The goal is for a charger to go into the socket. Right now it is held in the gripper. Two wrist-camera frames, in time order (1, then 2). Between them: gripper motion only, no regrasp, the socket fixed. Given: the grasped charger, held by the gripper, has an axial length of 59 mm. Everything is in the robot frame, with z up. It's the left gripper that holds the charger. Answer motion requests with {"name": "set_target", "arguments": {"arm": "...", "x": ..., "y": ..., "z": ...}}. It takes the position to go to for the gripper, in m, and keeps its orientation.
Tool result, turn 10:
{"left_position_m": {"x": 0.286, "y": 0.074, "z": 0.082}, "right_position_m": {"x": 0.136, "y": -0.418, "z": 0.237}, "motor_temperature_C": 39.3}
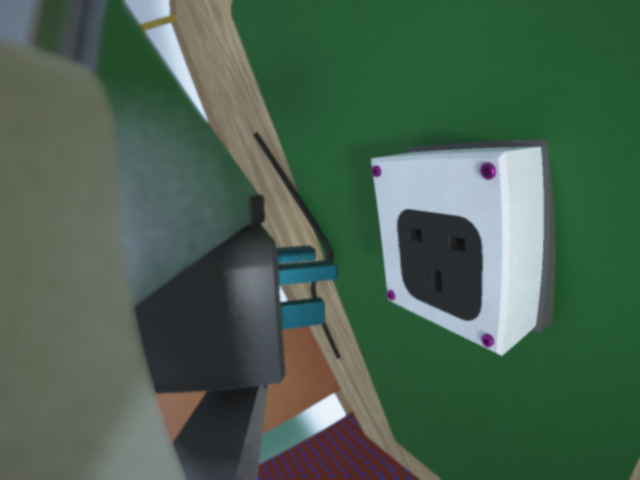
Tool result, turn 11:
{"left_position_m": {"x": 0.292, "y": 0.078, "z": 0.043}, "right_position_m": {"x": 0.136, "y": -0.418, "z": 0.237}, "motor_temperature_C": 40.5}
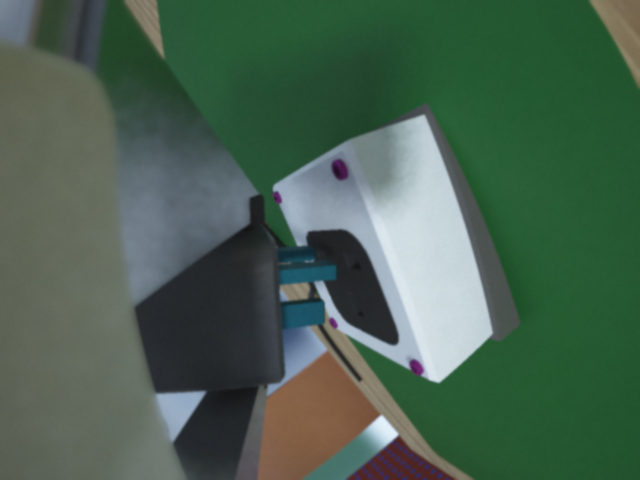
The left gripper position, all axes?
{"x": 0.292, "y": 0.078, "z": 0.043}

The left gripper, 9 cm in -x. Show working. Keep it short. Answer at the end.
Now at {"x": 0.292, "y": 0.078, "z": 0.043}
Move by {"x": -0.090, "y": 0.000, "z": 0.000}
x: 0.292 - 0.090 = 0.202
y: 0.078 + 0.000 = 0.078
z: 0.043 + 0.000 = 0.043
Final answer: {"name": "set_target", "arguments": {"arm": "left", "x": 0.202, "y": 0.078, "z": 0.043}}
